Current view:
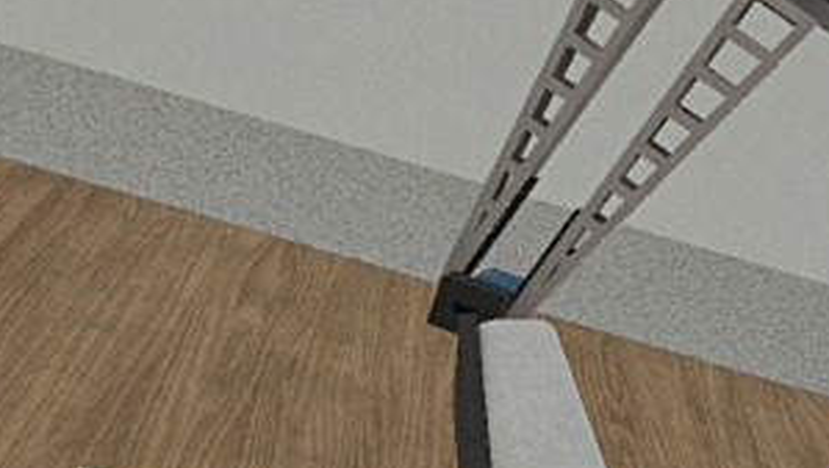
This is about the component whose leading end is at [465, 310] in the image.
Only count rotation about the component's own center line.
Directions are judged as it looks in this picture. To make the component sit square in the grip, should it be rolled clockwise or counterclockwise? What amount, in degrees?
clockwise, 16°

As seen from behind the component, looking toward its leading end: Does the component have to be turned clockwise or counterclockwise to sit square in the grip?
counterclockwise

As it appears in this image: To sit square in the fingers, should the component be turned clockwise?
yes

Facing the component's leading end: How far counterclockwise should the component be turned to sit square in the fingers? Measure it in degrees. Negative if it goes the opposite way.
-16
